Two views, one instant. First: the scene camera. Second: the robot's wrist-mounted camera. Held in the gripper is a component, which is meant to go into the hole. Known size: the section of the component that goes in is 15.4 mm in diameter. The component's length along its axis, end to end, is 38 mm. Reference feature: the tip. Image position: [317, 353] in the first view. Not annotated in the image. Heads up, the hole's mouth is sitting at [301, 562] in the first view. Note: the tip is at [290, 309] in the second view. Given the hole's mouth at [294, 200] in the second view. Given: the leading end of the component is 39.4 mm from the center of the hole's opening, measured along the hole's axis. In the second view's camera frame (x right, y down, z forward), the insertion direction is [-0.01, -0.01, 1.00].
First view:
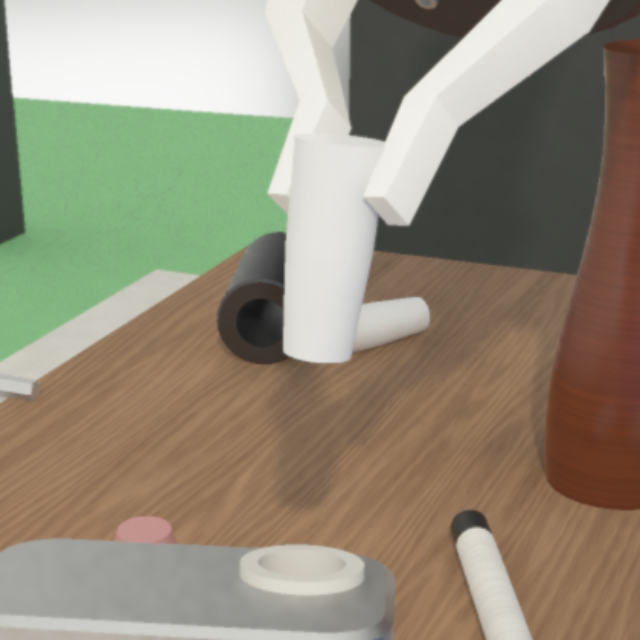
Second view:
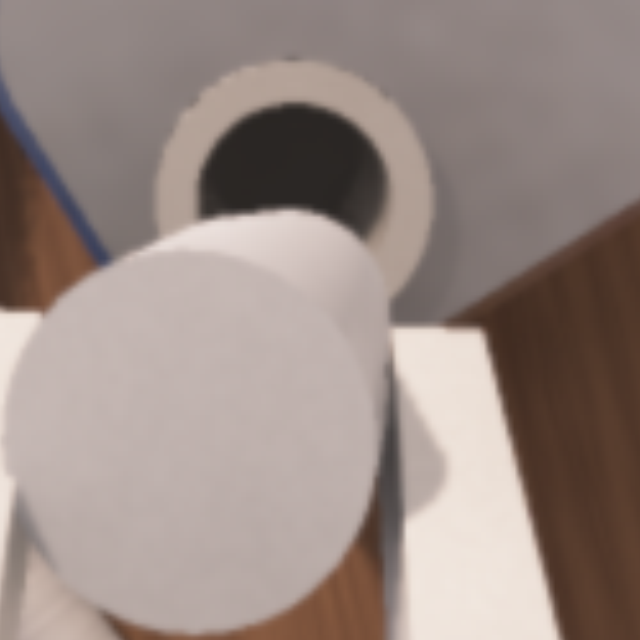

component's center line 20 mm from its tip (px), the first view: [329, 244]
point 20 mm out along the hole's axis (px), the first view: [303, 457]
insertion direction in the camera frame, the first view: [0.00, 0.98, 0.18]
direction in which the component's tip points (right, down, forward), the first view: [-0.08, 0.95, 0.30]
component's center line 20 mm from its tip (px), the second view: [245, 365]
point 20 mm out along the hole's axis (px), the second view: [302, 238]
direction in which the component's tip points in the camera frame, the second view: [0.13, 0.03, 0.99]
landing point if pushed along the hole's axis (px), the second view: [276, 217]
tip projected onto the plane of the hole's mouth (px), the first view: [313, 562]
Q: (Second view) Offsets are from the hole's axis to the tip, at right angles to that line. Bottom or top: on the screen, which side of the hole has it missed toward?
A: bottom
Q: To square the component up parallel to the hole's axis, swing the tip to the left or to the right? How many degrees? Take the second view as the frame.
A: 8.3° left
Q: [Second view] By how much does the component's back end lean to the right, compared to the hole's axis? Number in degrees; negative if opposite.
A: -8.3
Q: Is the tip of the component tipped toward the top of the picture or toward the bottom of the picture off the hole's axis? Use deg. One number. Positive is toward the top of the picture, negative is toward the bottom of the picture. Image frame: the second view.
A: -2.5
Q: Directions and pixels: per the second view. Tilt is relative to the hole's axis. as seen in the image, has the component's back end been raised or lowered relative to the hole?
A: it's been raised.
